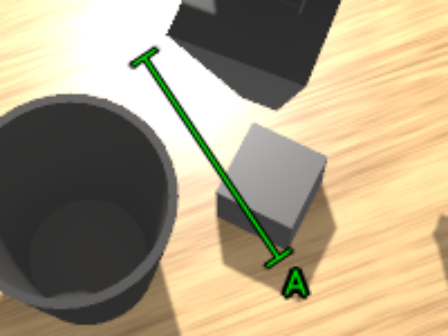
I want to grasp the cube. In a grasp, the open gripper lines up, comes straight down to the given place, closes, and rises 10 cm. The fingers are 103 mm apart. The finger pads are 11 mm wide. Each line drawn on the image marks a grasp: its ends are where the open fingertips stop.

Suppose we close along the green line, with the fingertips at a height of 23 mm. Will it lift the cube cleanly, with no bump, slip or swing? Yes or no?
No
